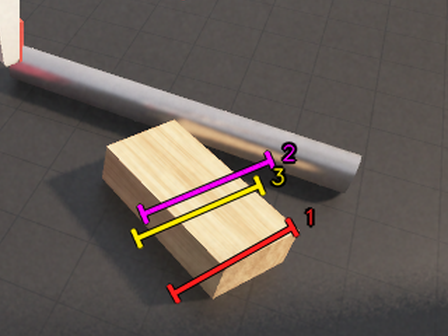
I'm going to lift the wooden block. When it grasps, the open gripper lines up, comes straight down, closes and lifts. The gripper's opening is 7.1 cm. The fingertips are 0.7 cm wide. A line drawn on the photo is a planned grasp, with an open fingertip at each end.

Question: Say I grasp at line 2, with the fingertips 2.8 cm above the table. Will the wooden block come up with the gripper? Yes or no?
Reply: No
